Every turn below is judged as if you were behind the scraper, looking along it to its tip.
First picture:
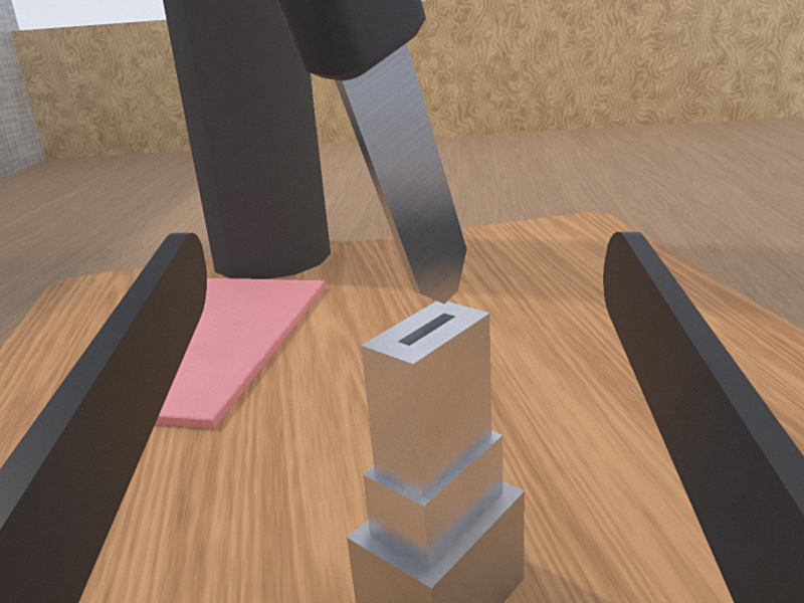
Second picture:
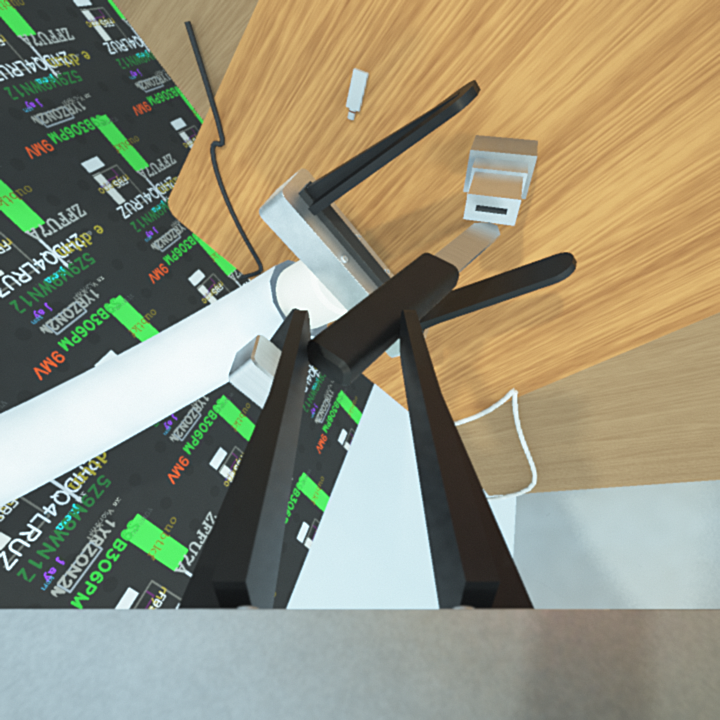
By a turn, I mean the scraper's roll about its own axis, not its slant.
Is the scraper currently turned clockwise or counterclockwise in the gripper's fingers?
Clockwise
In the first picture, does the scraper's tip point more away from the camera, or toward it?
Away
